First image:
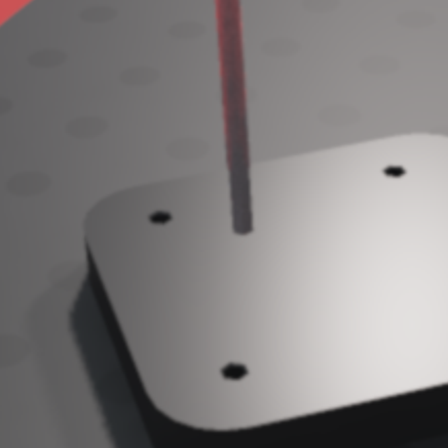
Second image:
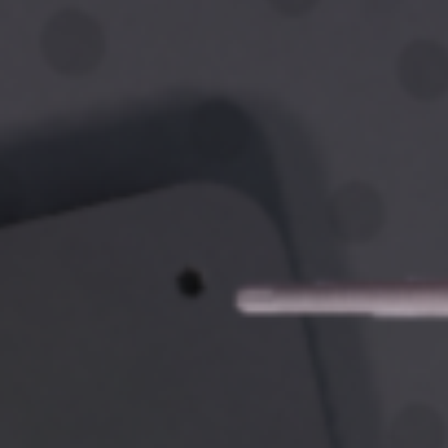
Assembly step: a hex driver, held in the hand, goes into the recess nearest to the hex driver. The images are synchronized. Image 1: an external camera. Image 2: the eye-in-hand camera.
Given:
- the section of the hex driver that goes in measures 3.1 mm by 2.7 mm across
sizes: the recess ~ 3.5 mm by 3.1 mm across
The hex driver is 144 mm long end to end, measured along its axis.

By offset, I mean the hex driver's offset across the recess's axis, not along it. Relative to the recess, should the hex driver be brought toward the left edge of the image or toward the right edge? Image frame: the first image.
It should be brought toward the left edge.

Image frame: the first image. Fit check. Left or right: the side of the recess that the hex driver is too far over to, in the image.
Right

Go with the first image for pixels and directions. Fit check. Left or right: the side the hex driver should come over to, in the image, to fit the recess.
Left

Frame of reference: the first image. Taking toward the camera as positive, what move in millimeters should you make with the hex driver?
2 mm
